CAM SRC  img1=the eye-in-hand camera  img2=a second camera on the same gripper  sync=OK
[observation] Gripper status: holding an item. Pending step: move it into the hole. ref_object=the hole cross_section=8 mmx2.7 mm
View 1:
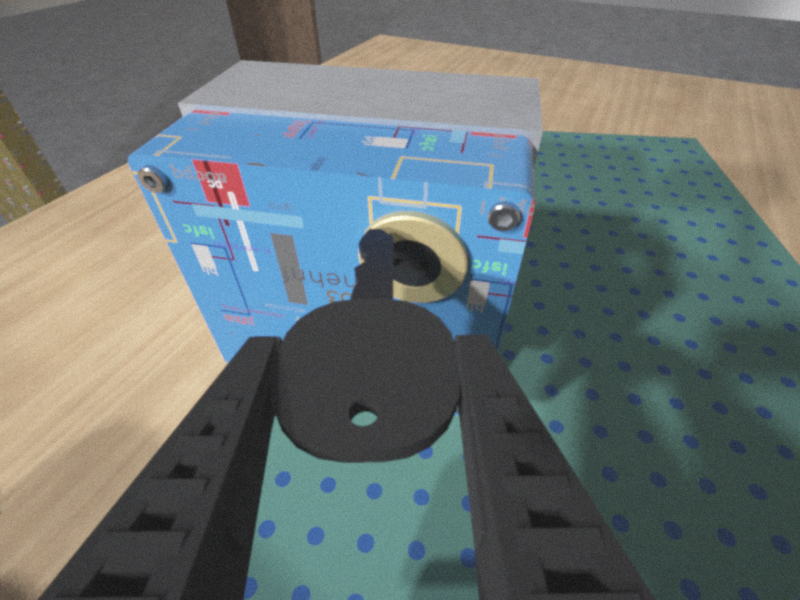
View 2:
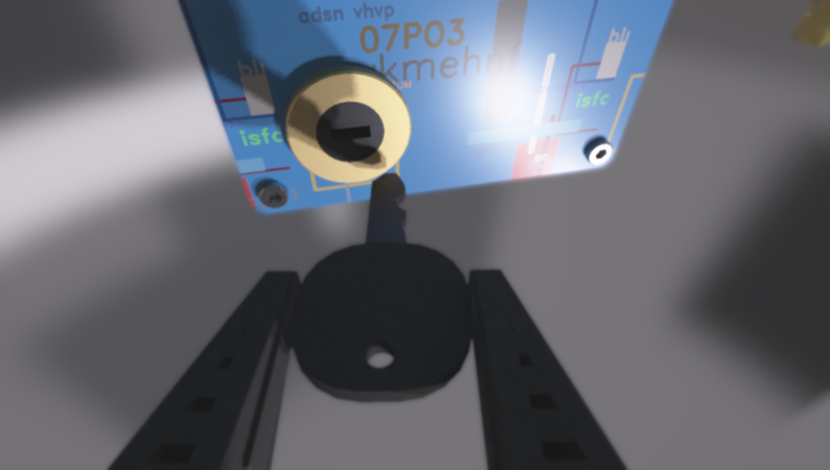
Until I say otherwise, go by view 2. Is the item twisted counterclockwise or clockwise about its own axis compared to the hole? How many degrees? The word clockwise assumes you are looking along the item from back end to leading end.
0.0°

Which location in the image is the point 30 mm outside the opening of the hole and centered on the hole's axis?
[371, 236]

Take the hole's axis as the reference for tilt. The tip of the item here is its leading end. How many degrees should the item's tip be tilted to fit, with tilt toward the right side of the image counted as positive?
-11.7°

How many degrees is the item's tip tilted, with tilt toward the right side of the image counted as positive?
11.7°

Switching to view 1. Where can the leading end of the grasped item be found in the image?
[375, 233]

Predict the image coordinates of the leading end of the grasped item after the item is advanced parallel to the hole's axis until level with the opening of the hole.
[378, 224]

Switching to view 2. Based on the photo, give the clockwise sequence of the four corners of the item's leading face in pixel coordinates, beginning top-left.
[385, 172], [396, 172], [396, 181], [386, 181]

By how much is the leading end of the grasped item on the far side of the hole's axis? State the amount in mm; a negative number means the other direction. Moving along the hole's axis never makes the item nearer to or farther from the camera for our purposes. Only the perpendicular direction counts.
10.6

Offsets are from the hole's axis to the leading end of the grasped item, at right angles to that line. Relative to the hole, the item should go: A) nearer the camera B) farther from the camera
A

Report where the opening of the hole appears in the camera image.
[350, 133]

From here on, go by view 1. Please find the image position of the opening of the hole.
[411, 264]

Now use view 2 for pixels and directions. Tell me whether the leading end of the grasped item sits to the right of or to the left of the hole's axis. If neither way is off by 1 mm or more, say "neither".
right

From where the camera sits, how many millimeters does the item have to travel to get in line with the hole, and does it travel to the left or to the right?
5.9 mm, to the left

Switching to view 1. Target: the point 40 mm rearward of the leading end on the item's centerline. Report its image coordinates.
[365, 401]

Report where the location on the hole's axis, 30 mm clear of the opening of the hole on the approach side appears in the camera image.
[381, 372]

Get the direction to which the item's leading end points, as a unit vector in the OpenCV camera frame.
[-0.01, -0.70, 0.71]

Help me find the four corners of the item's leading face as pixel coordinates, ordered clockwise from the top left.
[369, 228], [380, 228], [381, 237], [370, 237]

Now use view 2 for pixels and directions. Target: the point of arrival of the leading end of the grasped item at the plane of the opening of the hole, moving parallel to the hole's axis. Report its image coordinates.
[388, 169]

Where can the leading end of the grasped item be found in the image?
[391, 177]

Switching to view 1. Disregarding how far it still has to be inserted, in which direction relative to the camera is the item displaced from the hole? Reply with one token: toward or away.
toward

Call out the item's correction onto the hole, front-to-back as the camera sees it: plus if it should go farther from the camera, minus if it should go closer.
+7.5 mm
